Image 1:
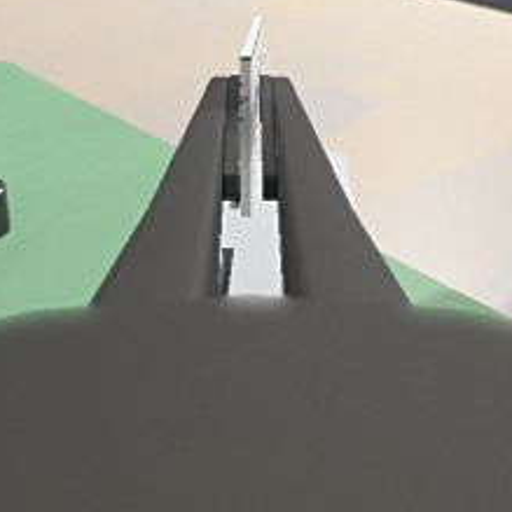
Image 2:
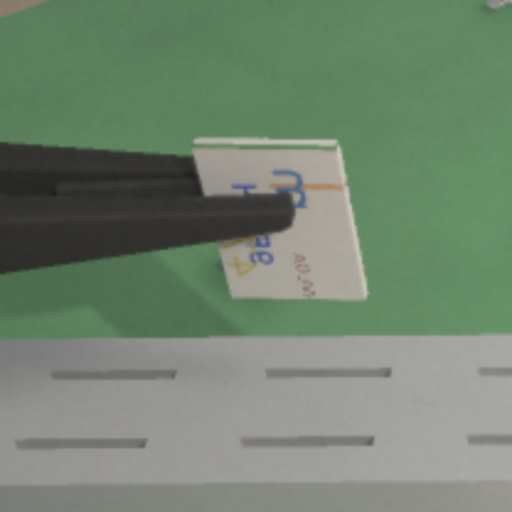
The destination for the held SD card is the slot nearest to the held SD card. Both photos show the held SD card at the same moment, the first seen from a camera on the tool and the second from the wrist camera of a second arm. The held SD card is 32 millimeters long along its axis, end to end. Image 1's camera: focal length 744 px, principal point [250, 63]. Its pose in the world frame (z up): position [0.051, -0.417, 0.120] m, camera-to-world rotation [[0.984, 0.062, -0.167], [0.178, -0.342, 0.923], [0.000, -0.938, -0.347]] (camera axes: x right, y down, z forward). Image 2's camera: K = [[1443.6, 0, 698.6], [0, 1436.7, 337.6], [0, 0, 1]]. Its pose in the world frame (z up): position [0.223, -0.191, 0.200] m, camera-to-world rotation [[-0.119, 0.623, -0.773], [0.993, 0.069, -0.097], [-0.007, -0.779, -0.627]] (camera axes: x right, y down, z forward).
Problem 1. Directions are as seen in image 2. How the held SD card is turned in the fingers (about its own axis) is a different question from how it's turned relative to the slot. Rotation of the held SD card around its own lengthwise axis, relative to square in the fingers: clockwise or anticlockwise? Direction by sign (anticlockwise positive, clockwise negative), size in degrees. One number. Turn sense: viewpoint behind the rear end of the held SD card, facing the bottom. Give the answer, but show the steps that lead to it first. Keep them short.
Across its bottom, its midline runs from [233, 294] to [366, 297]
Square in the fingers, that would run from [232, 298] to [367, 293]
So it's rolled about 6° clockwise
So: -6
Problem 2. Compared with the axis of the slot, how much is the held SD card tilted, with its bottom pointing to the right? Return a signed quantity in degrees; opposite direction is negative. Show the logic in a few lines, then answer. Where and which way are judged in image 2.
Bottom at [300, 296]
30 mm back along its center line: [267, 152]
If it were straight, that would be at [267, 152]
The difference has a component of 0.0 px to the right
At about 6.26 px/mm, that's 0.0 / 6.26 = 0.0 mm
Its rear end leans asin(0.0 / 30) = 0° that way
So: 0
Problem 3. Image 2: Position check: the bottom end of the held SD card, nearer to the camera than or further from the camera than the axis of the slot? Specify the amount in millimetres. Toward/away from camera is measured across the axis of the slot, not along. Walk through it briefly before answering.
Image 2: bottom at [300, 296], slot at [326, 373]
Image 1: bottom at [252, 185], slot at [223, 281]
Let g be the gap along the axis, d the offset away from image 2's camera, and s the offset to the right in image 2
s ≈ -1.6 mm
In image 2 it looks 14.5 mm out along the axis: 0.78 g + 0.62 d = 14.5
In image 1 it looks 6.0 mm across the axis (right is positive): -0.97 d - 0.23 s = 6.0
Solving: g = 23.2 mm, d = -5.8 mm
So: 5.8 mm nearer
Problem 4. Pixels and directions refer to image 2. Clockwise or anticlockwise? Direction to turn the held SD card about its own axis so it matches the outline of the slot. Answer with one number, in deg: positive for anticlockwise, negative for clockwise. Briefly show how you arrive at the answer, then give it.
Across its bottom, its midline runs from [233, 294] to [366, 297]
Matched to the slot, that would run from [232, 296] to [367, 295]
So it's rolled about 3° clockwise
So: 3
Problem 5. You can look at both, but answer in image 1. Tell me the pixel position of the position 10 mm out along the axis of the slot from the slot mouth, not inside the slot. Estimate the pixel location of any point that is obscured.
[223, 241]
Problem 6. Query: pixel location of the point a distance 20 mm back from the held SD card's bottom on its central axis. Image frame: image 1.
[252, 93]
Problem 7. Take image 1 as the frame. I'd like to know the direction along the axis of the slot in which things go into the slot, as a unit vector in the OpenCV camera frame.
[0.00, 0.94, 0.35]
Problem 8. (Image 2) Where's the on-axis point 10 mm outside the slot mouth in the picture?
[317, 332]
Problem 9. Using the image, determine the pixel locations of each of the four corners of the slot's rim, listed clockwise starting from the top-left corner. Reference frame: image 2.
[264, 369], [392, 367], [389, 376], [261, 378]
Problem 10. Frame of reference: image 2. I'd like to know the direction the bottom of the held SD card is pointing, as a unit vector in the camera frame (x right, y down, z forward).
[0.01, 0.78, 0.63]
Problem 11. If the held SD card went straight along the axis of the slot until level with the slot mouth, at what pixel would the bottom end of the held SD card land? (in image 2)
[322, 393]
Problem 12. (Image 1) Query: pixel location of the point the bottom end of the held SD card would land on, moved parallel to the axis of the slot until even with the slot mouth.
[252, 281]
